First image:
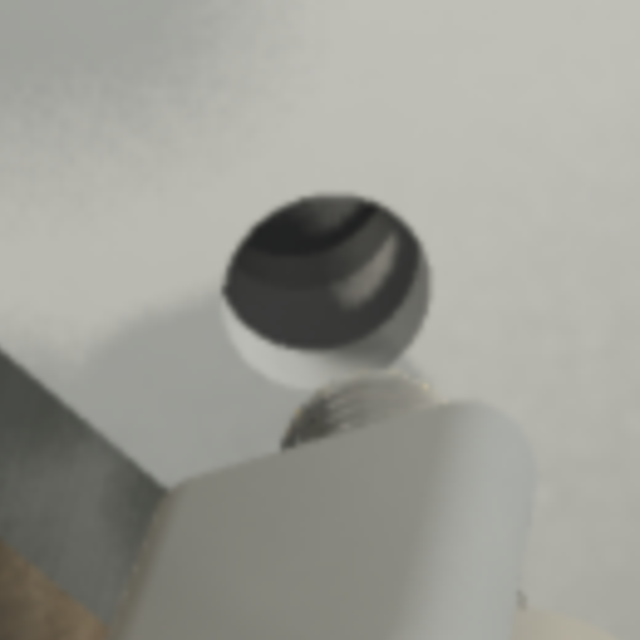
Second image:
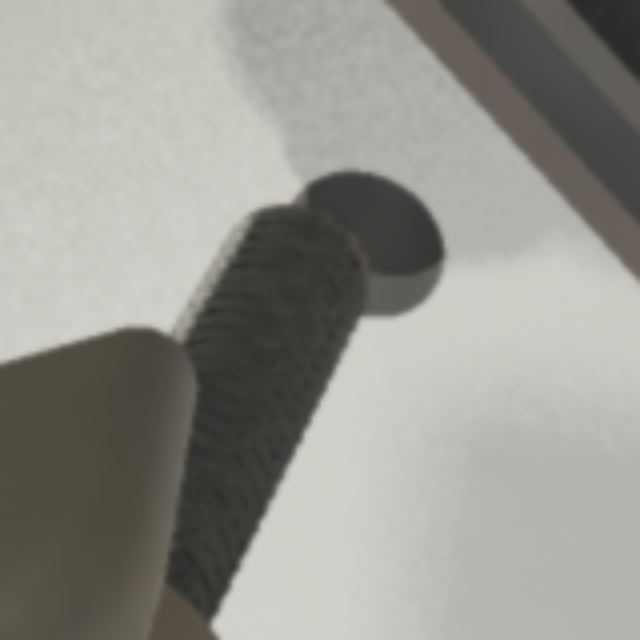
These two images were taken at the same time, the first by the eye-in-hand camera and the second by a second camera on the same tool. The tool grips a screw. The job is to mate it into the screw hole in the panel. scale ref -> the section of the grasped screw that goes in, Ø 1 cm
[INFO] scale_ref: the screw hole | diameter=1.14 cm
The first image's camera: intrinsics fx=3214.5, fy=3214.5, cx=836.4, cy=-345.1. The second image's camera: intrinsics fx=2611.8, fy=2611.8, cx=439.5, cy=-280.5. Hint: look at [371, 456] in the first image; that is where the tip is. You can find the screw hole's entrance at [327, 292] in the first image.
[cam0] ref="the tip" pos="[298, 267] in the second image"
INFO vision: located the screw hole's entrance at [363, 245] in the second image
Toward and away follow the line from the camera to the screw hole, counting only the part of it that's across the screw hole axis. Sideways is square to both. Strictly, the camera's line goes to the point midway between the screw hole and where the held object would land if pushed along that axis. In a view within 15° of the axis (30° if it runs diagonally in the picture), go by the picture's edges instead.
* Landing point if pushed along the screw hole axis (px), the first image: [350, 372]
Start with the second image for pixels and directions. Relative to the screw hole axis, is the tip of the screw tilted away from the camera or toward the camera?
Toward
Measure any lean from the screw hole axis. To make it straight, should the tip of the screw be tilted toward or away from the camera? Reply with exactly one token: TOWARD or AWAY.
AWAY
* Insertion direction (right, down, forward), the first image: [-0.24, -0.19, 0.95]
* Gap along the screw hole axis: 11.0 mm
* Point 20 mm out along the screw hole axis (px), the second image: [275, 417]
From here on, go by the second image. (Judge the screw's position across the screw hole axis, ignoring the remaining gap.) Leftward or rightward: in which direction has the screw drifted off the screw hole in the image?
Leftward
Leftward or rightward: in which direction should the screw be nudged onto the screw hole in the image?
Rightward
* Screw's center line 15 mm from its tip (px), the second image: [221, 410]
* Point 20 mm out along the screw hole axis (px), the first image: [364, 446]
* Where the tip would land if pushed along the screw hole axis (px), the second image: [346, 181]
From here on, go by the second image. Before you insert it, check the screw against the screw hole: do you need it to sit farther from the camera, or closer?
Farther
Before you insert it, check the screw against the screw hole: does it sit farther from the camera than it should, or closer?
Closer
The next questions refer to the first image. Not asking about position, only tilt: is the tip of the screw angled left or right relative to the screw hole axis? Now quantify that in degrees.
1 degree left
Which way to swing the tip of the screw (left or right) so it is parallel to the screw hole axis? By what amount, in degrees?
1 degree right
